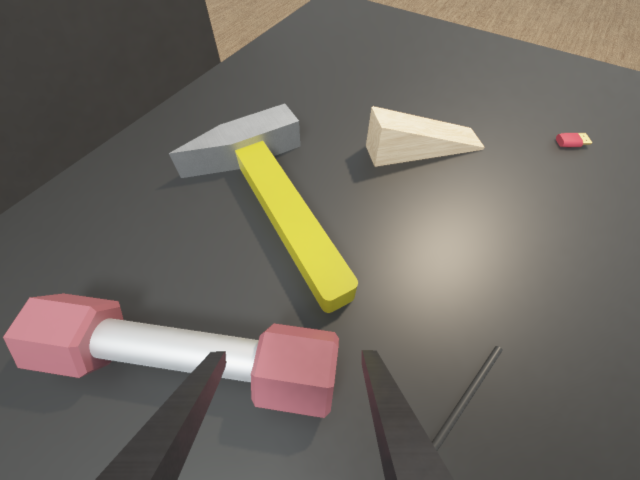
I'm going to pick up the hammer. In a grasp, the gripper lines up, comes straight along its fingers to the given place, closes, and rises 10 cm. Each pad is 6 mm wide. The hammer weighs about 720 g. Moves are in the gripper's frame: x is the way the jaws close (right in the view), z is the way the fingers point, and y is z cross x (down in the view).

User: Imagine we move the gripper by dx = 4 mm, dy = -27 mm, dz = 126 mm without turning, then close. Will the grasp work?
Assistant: No
